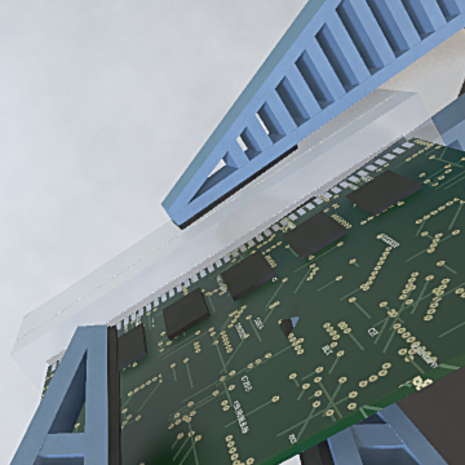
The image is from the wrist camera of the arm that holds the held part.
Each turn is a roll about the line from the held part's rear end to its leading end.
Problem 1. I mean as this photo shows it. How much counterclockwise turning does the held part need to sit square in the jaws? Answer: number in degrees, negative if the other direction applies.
-32
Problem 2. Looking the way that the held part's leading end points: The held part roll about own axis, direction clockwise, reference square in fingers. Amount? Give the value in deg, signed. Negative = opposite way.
-32
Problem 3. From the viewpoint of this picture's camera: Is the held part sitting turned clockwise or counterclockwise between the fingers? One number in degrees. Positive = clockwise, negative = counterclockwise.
-32
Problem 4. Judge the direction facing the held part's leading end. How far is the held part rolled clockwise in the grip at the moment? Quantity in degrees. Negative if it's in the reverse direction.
32
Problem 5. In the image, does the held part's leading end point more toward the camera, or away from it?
away
